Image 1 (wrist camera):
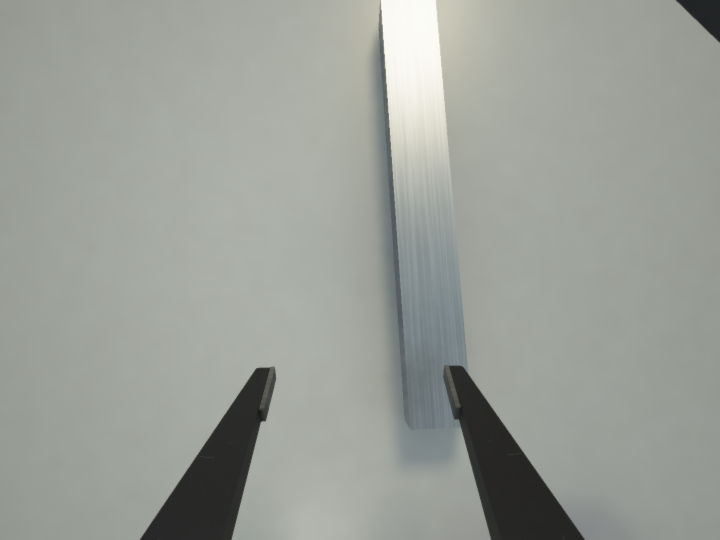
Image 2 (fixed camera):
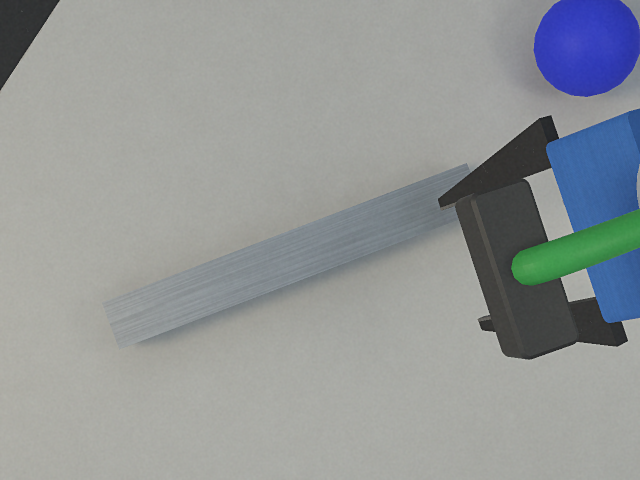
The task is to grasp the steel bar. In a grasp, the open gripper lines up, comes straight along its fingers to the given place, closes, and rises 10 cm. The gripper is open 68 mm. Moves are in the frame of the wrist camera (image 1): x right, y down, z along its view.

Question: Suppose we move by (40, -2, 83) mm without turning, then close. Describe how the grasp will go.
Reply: It swings in the fingers, since they grip too far from its center of mass.
